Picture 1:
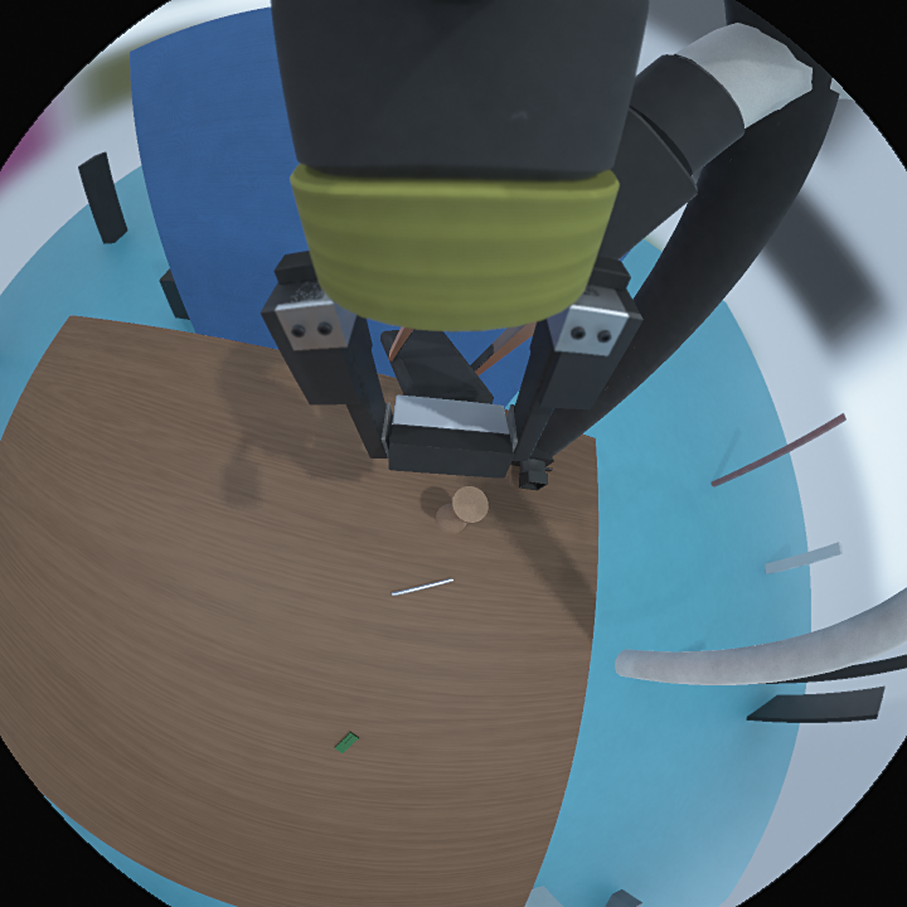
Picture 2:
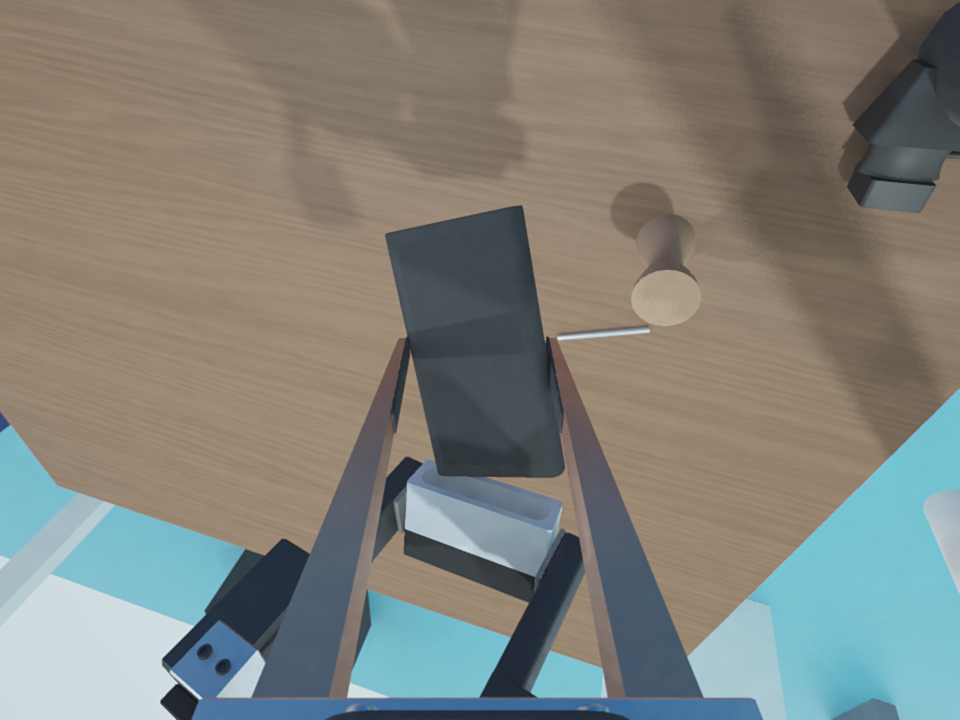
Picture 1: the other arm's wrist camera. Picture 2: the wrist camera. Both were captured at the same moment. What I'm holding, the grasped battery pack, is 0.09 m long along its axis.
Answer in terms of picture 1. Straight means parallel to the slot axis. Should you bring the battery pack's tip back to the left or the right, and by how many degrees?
The left, 18.6°
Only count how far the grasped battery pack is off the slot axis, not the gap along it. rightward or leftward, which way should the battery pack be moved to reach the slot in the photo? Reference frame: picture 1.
leftward
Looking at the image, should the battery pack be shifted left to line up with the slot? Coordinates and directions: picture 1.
Yes
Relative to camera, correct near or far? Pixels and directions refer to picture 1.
Near
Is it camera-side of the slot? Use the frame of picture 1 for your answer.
No.
